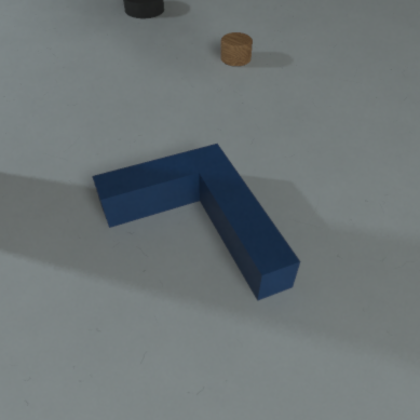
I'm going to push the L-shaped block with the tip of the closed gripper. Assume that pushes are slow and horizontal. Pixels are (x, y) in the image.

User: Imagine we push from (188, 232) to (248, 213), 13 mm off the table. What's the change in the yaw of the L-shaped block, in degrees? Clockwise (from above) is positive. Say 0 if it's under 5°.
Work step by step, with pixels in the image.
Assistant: In the image, it goes mostly right.
The center of mass is at (202, 205).
The push's line passes below the center of mass.
Pushing right, below the center of mass, turns it counterclockwise.
Answer: -21
